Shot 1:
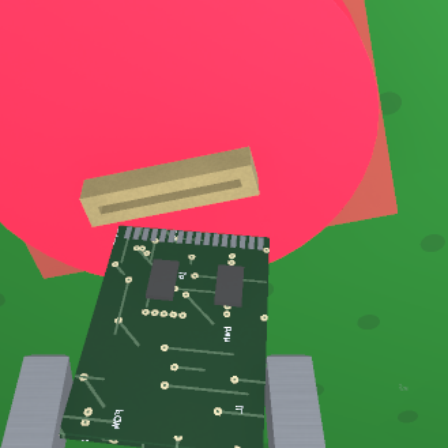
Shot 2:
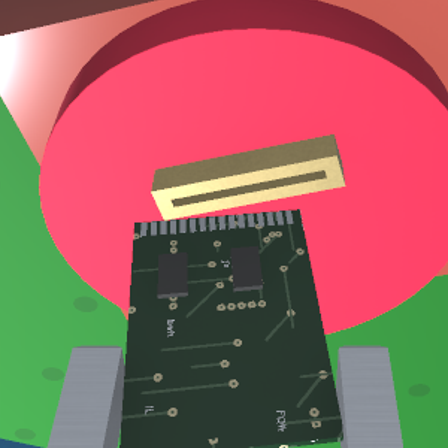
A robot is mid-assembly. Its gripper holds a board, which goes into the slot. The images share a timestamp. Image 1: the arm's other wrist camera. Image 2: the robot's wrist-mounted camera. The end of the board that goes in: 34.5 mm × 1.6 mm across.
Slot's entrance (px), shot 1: (169, 196)
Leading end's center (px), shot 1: (193, 233)
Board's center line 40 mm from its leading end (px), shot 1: (166, 401)
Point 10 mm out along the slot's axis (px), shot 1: (167, 227)
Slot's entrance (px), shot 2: (248, 189)
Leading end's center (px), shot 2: (218, 218)
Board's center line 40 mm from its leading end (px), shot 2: (230, 401)
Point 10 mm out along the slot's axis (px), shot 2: (247, 223)
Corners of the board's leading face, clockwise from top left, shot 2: (134, 222), (299, 208), (299, 214), (135, 227)
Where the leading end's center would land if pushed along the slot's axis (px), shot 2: (220, 183)
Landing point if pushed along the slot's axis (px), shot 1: (194, 202)
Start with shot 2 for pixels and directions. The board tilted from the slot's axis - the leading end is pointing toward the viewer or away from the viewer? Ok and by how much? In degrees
Away, 1.8°
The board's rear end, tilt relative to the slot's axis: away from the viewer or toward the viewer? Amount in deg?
Toward, 1.8°
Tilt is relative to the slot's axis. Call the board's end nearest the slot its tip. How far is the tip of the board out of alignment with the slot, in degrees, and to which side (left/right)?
5.9 degrees, left
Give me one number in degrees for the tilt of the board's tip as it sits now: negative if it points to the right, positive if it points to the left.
+5.9°
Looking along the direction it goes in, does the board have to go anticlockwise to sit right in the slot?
Yes
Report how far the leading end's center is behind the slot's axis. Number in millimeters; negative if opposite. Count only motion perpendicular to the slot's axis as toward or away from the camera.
-1.5
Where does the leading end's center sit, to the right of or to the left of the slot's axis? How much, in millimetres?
Left, 6.1 mm
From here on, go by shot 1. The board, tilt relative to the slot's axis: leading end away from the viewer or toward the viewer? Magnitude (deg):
Toward, 1.8°
